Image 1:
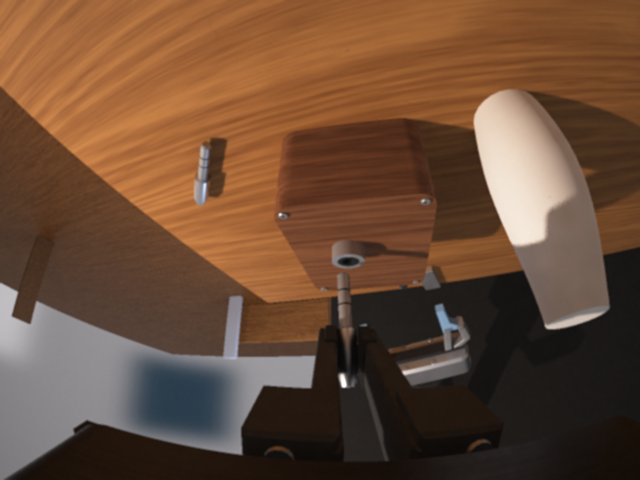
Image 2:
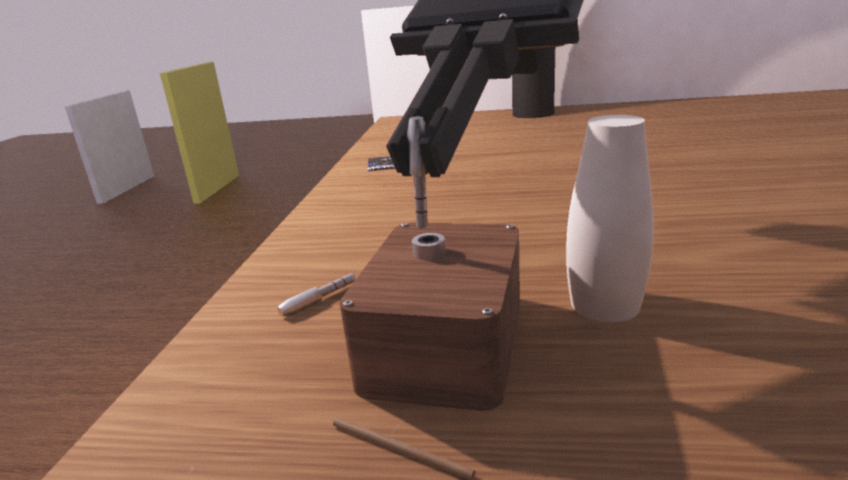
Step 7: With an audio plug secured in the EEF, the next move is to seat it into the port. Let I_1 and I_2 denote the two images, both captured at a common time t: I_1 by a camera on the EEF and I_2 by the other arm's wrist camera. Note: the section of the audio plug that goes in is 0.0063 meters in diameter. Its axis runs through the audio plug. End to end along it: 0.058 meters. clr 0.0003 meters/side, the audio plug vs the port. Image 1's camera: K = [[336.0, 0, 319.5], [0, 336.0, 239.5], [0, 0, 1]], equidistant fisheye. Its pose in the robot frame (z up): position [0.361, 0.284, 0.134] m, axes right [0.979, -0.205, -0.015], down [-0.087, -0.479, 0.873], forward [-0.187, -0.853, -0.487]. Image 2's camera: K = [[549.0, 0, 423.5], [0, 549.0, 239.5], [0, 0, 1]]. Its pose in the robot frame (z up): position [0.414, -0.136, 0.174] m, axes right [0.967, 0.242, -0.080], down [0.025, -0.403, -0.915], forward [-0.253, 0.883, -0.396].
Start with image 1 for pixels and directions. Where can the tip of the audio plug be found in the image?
[343, 274]
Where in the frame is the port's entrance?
[348, 261]
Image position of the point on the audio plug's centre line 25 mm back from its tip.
[345, 320]
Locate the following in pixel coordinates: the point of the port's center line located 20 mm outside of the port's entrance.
[349, 297]
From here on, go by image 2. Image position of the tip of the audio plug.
[422, 226]
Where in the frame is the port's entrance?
[428, 239]
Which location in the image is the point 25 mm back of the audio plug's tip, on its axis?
[419, 182]
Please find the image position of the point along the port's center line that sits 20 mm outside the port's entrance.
[425, 204]
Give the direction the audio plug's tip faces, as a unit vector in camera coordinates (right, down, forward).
[0.05, 0.91, 0.41]
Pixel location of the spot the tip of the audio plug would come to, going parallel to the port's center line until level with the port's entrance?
[423, 239]
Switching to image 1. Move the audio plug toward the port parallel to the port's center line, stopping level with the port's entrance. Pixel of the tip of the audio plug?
[343, 261]
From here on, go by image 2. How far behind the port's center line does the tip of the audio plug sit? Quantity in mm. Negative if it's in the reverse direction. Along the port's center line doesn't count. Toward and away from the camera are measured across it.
+1.0
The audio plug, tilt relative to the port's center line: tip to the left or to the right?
Left
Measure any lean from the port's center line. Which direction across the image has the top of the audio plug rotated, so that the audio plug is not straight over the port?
Right
